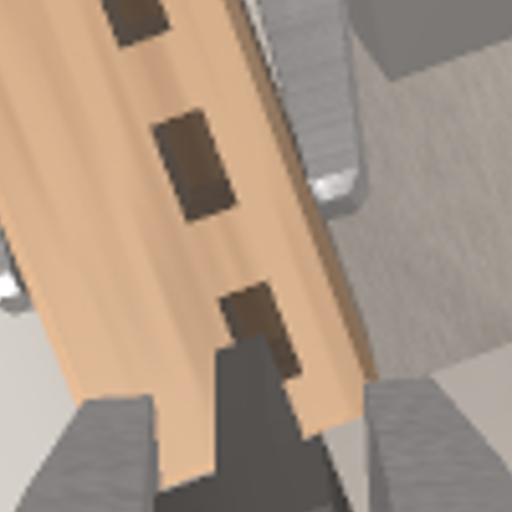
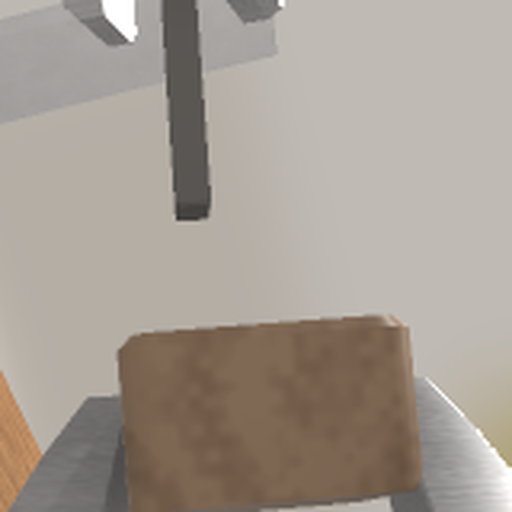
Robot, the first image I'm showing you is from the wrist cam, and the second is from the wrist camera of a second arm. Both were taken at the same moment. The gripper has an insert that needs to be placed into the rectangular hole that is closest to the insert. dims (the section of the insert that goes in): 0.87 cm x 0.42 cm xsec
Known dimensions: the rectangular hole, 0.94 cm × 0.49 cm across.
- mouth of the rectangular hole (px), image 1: [260, 336]
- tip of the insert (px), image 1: [257, 388]
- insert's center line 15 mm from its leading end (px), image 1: [261, 450]
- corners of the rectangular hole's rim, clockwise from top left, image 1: [216, 298], [267, 279], [303, 374], [252, 392]
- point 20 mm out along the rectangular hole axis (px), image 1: [265, 407]
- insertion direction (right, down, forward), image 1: [-0.07, -0.27, 0.96]
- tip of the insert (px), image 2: [193, 212]
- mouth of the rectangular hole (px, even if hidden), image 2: [205, 378]
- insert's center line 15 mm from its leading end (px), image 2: [184, 93]
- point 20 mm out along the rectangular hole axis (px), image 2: [193, 214]
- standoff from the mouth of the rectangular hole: 19.7 mm
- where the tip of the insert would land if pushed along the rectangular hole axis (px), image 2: [206, 377]
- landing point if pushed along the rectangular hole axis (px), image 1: [253, 319]

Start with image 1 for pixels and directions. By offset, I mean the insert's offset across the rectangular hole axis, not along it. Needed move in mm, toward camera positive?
-1.6 mm

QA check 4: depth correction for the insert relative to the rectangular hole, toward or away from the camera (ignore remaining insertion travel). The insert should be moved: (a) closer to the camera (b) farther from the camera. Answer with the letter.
b

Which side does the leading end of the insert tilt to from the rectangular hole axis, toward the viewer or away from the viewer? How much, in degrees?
0 deg
